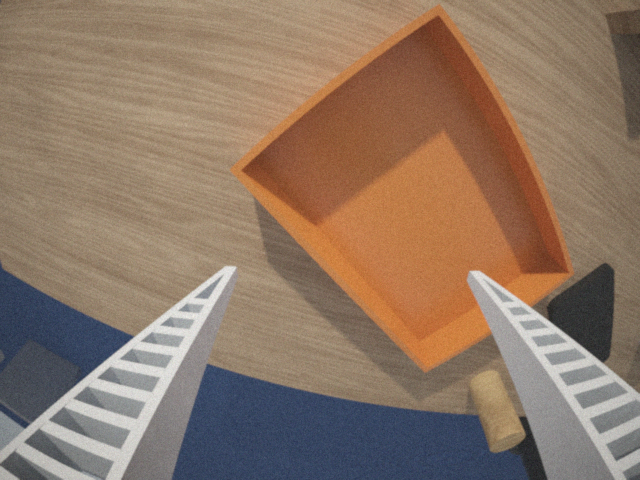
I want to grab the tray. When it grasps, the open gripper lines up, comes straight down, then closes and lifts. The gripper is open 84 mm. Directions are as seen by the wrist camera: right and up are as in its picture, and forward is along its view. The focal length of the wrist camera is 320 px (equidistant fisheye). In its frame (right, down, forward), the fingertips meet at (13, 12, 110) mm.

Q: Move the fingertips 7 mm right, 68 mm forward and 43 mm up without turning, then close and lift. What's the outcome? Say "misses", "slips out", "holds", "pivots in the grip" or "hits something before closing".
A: hits something before closing
